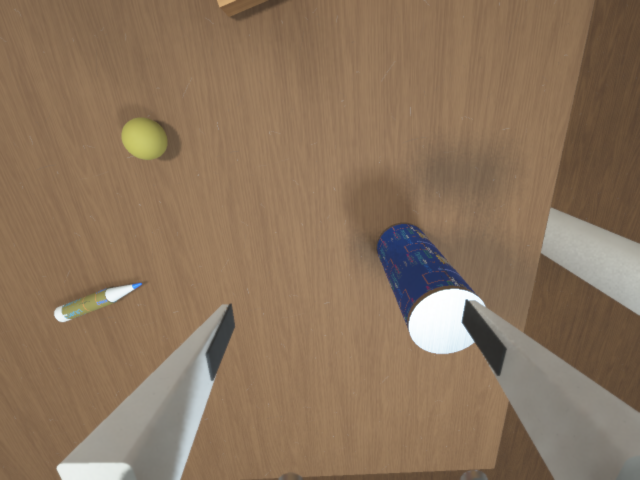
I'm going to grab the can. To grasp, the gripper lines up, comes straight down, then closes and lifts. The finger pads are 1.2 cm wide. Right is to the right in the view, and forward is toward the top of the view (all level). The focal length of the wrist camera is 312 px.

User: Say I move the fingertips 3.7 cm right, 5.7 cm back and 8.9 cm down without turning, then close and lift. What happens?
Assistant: A finger hits the can on the way in.

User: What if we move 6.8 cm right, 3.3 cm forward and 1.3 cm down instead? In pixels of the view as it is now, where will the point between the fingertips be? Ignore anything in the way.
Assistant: [505, 231]

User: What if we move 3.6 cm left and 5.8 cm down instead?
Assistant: [280, 255]

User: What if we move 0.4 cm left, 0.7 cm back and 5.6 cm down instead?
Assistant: [333, 267]

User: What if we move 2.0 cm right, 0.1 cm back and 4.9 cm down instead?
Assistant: [375, 263]
